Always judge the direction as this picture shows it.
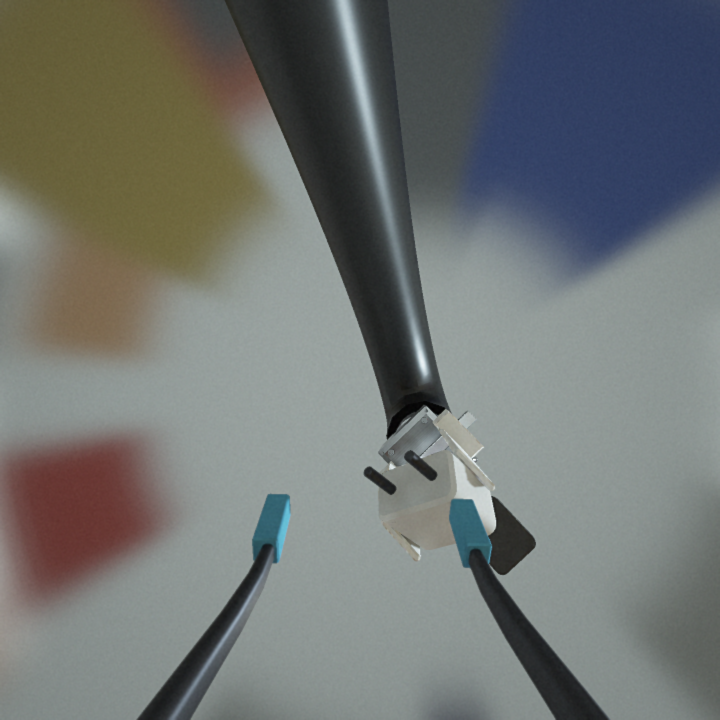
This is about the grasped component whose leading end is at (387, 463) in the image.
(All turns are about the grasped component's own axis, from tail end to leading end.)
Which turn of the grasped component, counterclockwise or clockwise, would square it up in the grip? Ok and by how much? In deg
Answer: 29° counterclockwise

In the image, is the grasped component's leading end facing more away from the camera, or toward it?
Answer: toward
